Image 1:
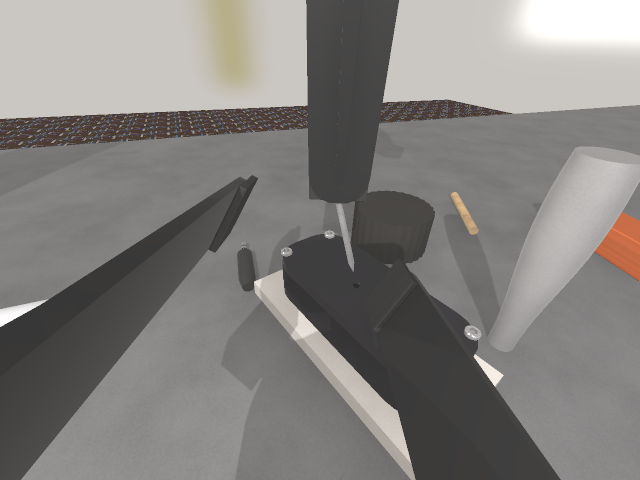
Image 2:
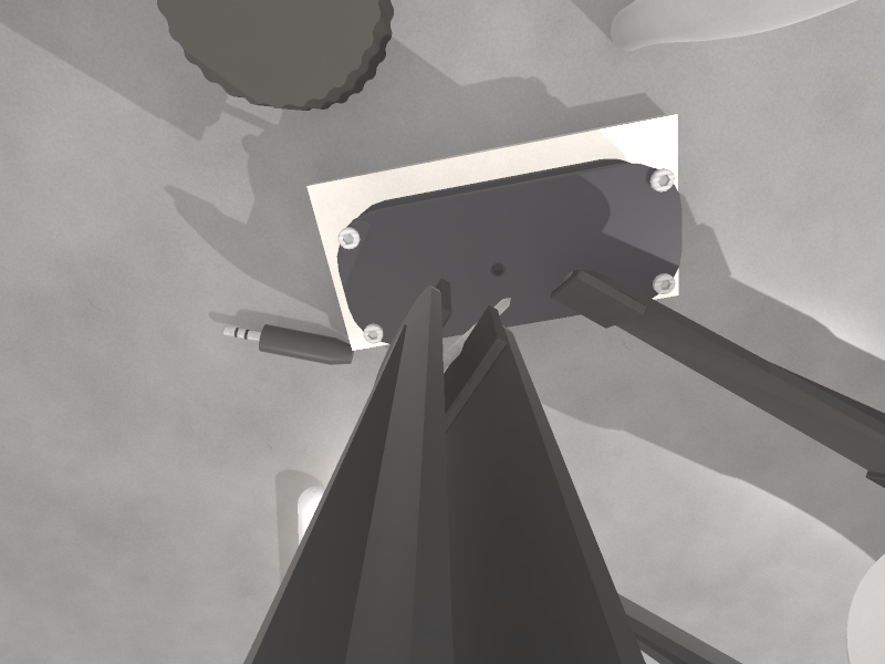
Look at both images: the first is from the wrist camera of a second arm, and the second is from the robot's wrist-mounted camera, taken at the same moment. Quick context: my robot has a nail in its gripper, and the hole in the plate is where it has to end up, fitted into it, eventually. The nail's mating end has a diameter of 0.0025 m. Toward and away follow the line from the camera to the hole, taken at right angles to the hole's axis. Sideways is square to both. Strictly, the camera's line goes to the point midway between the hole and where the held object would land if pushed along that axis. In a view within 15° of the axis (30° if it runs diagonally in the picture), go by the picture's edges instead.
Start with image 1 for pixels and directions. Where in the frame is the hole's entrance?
(356, 285)
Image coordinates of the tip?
(353, 271)
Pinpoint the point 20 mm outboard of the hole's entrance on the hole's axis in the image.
(361, 249)
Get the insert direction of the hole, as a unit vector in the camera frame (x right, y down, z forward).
[-0.03, 0.83, 0.56]
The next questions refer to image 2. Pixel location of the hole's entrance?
(498, 270)
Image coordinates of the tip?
(510, 298)
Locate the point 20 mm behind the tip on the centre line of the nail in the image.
(480, 326)
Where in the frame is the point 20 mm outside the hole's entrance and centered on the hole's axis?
(506, 291)
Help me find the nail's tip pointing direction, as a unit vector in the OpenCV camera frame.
[0.45, -0.38, 0.80]
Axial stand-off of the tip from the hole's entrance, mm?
11.5 mm
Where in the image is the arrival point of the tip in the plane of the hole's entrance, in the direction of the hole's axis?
(505, 285)
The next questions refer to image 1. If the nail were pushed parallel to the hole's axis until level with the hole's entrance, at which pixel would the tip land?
(350, 291)
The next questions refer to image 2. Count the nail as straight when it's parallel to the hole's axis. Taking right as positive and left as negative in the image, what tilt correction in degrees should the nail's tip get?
-26°
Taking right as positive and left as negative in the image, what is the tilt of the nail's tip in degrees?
26°
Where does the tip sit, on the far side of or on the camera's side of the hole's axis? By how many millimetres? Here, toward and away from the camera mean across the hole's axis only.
5.2 mm to the far side
